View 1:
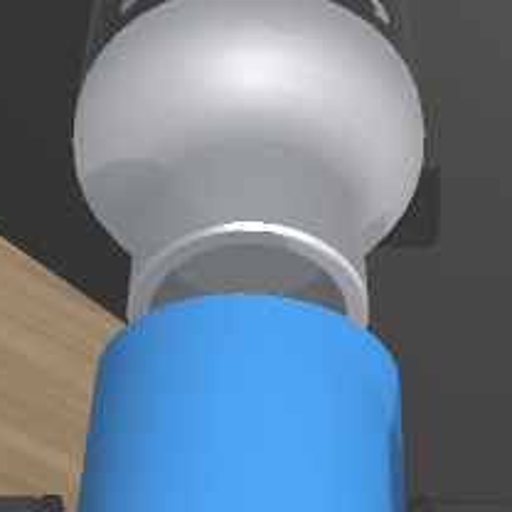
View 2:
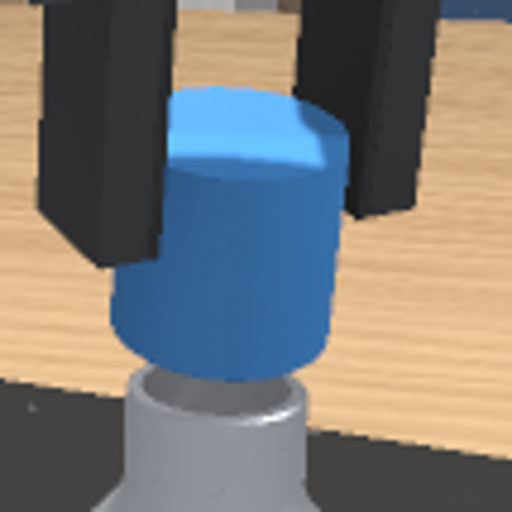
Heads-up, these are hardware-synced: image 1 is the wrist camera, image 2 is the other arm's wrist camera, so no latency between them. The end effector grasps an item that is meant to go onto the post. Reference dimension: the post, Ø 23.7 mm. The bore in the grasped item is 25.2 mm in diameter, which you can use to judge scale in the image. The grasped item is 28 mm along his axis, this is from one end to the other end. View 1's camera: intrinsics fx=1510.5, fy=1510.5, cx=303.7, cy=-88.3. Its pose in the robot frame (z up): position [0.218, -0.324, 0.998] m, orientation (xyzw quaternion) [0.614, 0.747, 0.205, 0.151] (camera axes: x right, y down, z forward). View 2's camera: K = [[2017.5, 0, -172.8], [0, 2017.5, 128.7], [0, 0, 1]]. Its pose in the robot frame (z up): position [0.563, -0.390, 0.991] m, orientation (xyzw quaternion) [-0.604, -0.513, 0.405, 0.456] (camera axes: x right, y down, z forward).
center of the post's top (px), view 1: (248, 319)
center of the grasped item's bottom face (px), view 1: (247, 384)
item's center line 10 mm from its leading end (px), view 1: (242, 483)
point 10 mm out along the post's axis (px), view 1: (247, 398)
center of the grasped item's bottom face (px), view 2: (218, 326)
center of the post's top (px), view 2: (216, 386)
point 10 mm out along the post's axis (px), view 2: (218, 315)
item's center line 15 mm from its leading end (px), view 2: (226, 224)
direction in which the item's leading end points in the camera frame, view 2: [0.01, 0.91, 0.41]
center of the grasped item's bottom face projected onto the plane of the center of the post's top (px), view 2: (216, 386)
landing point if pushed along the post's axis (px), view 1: (248, 319)
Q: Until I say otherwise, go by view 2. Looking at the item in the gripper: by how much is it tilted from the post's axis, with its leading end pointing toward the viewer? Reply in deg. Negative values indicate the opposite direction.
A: -9
